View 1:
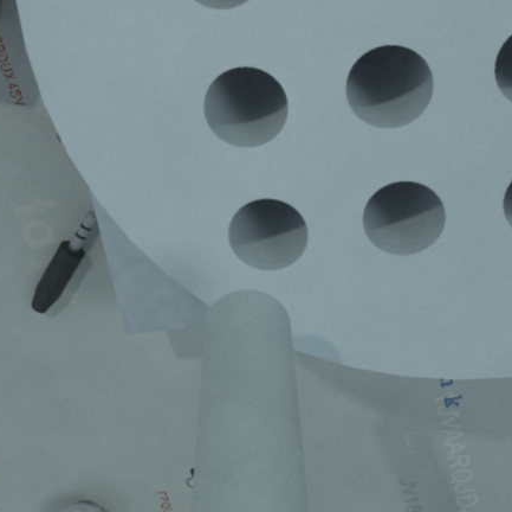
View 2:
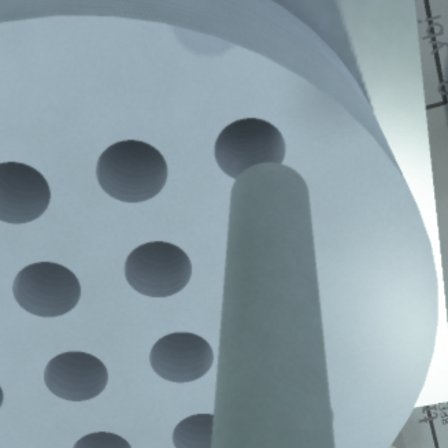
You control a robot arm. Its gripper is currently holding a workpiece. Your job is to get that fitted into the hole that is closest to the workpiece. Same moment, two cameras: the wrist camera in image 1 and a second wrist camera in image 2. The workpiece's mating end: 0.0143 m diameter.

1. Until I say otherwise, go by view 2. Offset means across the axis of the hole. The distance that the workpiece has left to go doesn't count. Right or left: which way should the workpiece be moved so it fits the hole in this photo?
left
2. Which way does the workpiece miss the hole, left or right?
right
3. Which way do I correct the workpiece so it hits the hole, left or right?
left
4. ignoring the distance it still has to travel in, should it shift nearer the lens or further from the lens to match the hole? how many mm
further from the lens, 3.8 mm
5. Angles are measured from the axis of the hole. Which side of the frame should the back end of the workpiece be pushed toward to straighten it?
Right
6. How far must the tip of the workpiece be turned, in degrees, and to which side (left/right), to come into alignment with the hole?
4 degrees, left
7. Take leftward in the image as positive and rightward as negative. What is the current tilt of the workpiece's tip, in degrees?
-4°
